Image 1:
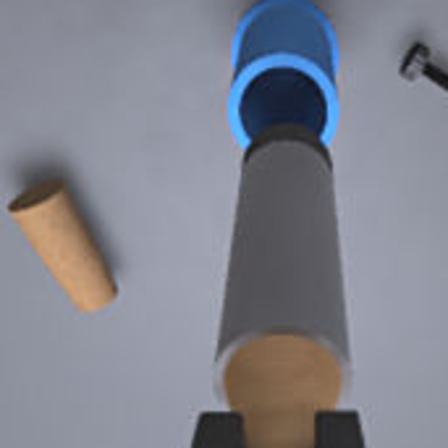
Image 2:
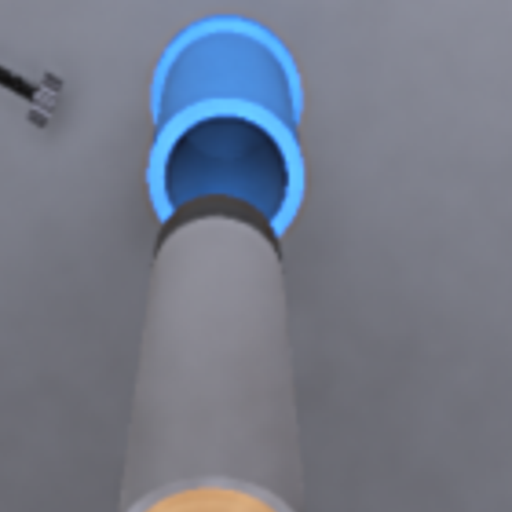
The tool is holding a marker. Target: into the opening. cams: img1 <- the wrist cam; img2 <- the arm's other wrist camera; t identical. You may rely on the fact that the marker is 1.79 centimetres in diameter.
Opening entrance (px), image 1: (283, 113)
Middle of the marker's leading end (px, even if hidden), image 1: (287, 166)
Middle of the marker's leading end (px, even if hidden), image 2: (217, 254)
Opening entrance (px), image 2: (226, 180)
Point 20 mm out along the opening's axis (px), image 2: (225, 228)
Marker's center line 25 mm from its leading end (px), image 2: (216, 338)
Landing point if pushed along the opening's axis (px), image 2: (219, 180)
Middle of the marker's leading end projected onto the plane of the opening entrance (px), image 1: (288, 113)
